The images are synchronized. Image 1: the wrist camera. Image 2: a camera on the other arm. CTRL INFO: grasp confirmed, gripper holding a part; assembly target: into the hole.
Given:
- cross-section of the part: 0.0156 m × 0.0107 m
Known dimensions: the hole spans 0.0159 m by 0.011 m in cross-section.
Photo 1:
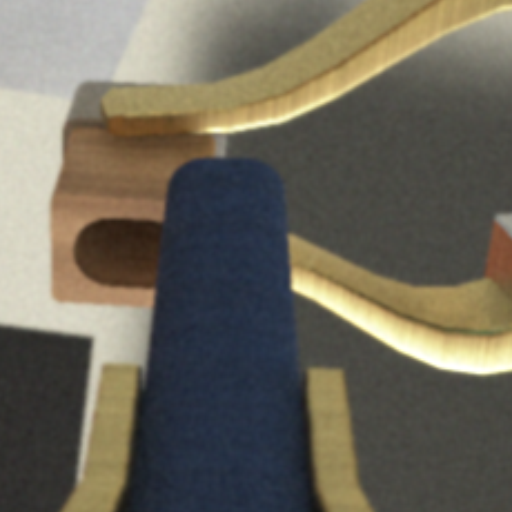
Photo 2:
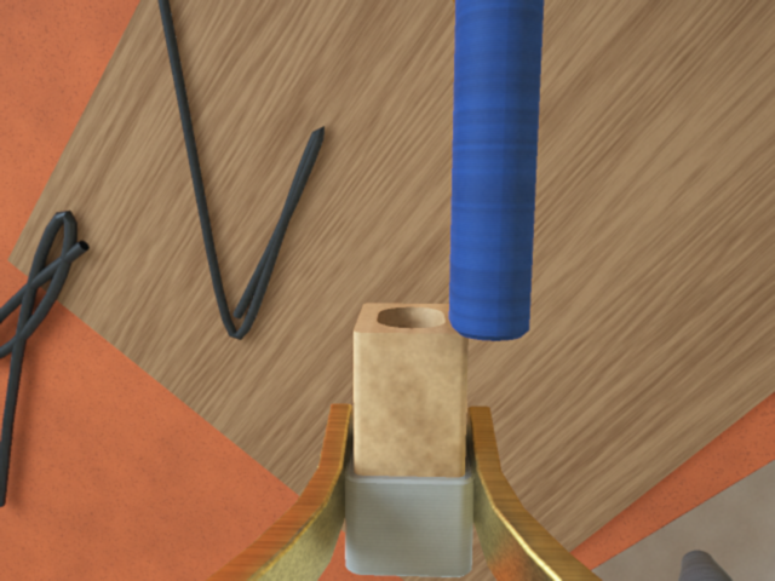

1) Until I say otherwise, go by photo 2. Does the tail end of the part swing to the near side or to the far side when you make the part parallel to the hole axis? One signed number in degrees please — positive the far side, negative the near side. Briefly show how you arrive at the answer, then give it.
Leading end at (487, 328)
30 mm back along its center line: (494, 112)
If it were straight, that would be at (494, 112)
The difference has a component of 0.0 px to the near side
At about 0.88 px/mm, that's 0.0 / 0.88 = 0.0 mm
Its tail end leans asin(0.0 / 30) = 0° that way
Answer: 0

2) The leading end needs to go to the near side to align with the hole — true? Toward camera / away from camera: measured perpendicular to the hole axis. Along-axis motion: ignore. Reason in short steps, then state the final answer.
Photo 2: leading end at (487, 328), hole at (411, 316)
Photo 1: leading end at (225, 191), hole at (130, 253)
Let g be the gap along the axis, d the offset away from photo 2's camera, and s the offset to the right in photo 2
s ≈ 11.7 mm
In photo 2 it looks -1.6 mm out along the axis: 0.98 g + 0.22 d - 0.01 s = -1.6
In photo 1 it looks 11.1 mm across the axis (right is positive): -1.0 d - 0.06 s = 11.1
Solving: g = 1.1 mm, d = -11.8 mm
Answer: no

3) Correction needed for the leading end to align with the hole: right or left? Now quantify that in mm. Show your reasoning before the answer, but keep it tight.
Leading end at (487, 328), hole at (411, 316)
Gap along the axis ≈ 1.2 mm
Pushed straight in, it lands at (487, 336)
Its miss has a component of 76.3 px right
Scale that way ≈ 6.53 px/mm
Offset = 76.3 / 6.53 = 11.7 mm
Answer: left, 11.7 mm

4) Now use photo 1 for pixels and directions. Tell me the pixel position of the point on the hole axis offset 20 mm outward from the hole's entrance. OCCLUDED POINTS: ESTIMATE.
(117, 335)

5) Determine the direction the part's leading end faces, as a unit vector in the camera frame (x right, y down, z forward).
[0.06, -0.44, 0.90]

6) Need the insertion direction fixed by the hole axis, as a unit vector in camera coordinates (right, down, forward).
[0.06, -0.44, 0.90]

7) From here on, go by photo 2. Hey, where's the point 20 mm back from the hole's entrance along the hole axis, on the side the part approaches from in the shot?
(412, 193)

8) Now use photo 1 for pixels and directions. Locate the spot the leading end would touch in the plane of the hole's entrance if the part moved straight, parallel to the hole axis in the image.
(225, 187)

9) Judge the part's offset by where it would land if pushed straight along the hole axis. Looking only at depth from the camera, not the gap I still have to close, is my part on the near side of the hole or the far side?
It's on the near side.

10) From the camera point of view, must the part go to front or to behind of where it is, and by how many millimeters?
To behind, 11.6 mm
